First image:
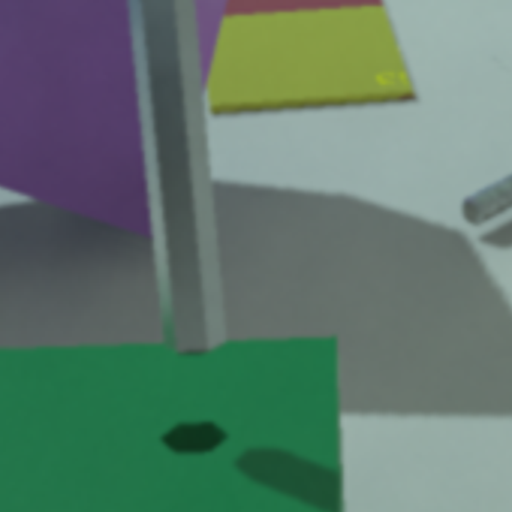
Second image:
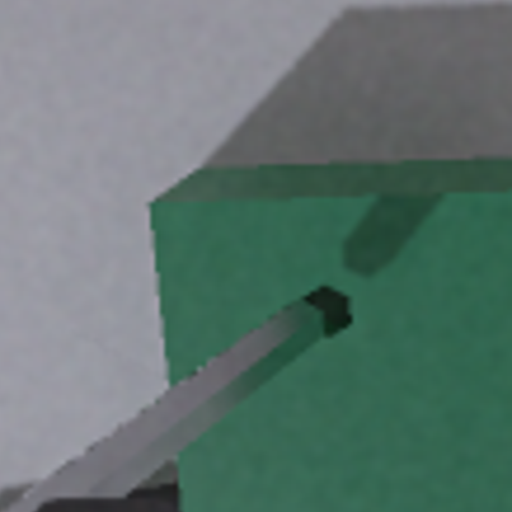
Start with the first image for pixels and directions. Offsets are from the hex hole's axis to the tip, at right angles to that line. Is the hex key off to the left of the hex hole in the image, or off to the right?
It's off to the right.

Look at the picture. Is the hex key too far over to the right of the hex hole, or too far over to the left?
right

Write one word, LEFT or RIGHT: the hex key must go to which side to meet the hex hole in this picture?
LEFT

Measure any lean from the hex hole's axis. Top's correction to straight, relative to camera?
11° toward the camera.

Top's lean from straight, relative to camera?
11° away from the camera.

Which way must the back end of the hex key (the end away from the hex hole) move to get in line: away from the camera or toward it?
Toward it

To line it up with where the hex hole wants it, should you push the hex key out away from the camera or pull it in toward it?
Pull in
